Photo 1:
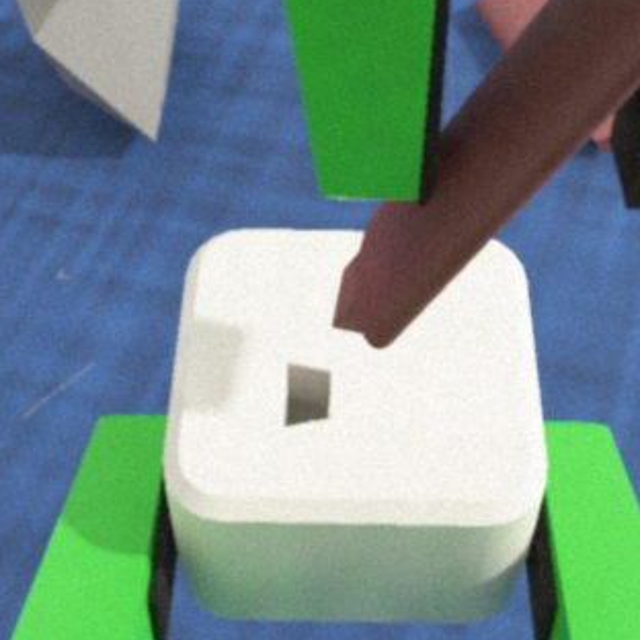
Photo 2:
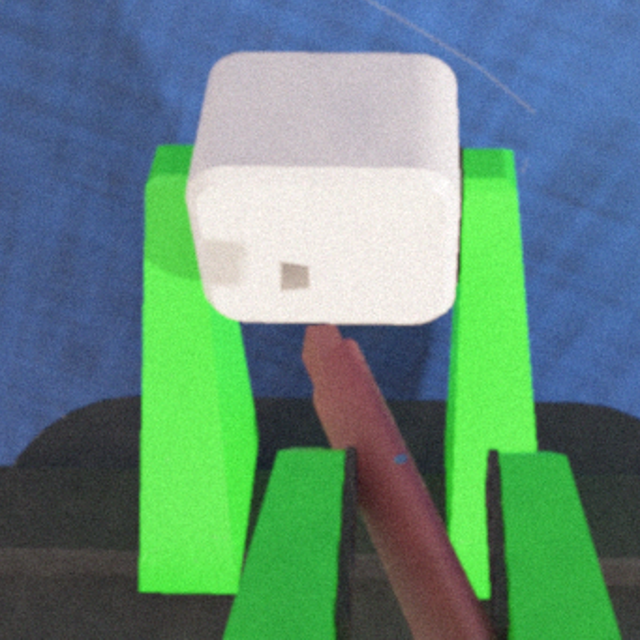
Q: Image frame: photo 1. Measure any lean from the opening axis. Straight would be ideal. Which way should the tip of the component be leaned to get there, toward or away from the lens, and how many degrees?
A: Toward the lens, 2°
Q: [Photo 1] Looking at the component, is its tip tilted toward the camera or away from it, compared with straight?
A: away
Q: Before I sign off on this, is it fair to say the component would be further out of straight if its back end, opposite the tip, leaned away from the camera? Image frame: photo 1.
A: No
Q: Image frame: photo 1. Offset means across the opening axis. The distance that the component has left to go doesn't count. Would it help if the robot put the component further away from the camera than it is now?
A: No
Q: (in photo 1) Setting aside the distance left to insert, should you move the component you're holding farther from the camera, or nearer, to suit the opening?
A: Nearer
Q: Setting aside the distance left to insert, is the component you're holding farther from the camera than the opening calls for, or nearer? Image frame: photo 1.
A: Farther
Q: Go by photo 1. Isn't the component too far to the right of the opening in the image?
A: Yes
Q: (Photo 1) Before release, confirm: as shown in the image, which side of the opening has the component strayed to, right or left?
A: Right
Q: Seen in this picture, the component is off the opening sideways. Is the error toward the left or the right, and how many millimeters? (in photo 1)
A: Toward the right, 3 mm
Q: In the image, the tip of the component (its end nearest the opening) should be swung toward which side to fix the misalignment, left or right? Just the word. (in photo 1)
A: right
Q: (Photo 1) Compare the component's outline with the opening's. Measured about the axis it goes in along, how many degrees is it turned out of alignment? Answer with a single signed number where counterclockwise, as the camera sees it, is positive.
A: -9 degrees
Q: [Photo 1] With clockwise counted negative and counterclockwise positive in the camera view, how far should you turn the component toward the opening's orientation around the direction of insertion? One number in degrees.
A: +9°
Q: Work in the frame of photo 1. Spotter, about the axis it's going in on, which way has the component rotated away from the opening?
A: Clockwise
